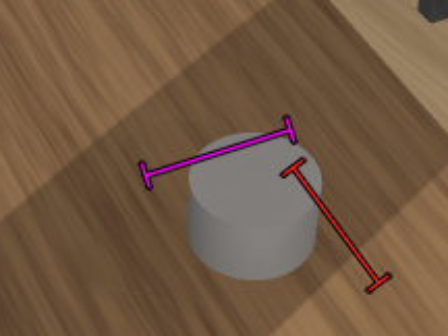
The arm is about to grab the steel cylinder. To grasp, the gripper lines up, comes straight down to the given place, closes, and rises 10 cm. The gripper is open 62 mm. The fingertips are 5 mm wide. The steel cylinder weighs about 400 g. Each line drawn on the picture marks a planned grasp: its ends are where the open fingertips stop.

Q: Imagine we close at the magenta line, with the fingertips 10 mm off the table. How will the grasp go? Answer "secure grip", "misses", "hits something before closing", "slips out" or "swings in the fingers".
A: misses
